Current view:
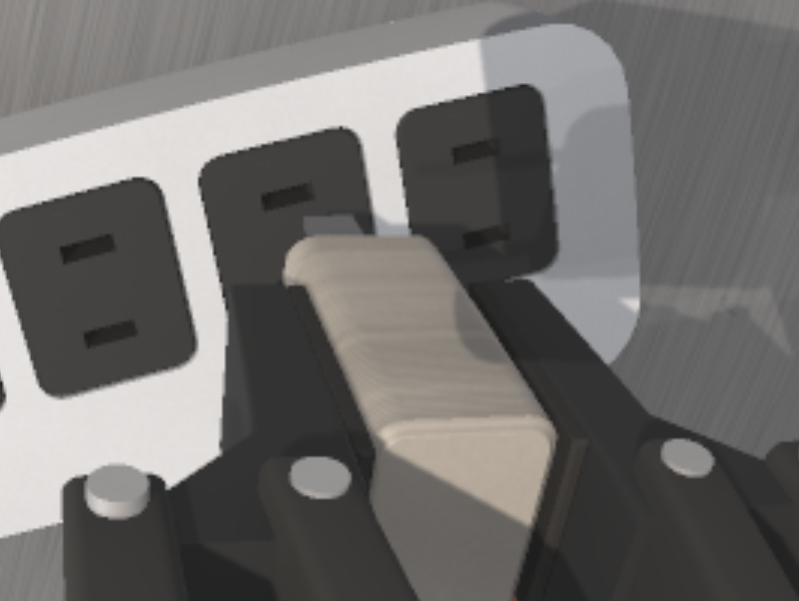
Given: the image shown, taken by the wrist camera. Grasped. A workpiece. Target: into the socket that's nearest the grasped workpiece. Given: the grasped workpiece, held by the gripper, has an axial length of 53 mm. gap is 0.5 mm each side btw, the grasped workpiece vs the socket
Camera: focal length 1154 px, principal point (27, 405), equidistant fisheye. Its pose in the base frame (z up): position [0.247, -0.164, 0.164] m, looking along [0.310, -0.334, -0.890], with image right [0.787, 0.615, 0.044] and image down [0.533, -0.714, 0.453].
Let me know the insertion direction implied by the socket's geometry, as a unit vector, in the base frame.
[0.00, 0.00, -1.00]
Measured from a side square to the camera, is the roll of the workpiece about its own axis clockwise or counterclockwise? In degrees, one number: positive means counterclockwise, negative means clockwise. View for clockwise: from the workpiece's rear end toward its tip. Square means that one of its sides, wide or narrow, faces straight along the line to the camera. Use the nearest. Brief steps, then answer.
Across its tip, its midline runs from (298, 265) to (346, 264)
Square to the camera, that would run from (300, 276) to (344, 254)
So it's rolled about 29° clockwise
Answer: -29
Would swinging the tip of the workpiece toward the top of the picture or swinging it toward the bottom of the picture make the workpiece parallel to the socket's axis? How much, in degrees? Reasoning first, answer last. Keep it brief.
Tip at (322, 265)
50 mm back along its center line: (439, 512)
If it were straight, that would be at (471, 460)
The difference has a component of 54.9 px toward the bottom of the picture
At about 9.69 px/mm, that's 54.9 / 9.69 = 5.7 mm
Its rear end leans asin(5.7 / 50) = 7° that way, so its tip points toward the top of the picture
Answer: 7° down
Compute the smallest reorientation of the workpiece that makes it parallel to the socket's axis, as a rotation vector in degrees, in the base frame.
[-7, -2, 0]
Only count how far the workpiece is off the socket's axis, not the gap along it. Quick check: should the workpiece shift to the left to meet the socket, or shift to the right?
It should shift to the left.
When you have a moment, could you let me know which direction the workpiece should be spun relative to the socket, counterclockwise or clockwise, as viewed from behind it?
Counterclockwise
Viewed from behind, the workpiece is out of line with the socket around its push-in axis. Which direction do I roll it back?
Counterclockwise
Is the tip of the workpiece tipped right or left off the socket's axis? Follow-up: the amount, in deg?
2° right
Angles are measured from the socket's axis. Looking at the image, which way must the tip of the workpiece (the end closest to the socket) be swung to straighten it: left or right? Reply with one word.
left
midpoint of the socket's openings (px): (296, 240)
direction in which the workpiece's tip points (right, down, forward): [0.00, -0.55, 0.83]
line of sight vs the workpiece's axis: 30°
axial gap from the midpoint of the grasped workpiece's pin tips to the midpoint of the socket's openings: 9.7 mm
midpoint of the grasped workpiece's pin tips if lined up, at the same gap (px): (315, 265)
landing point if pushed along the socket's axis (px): (302, 240)
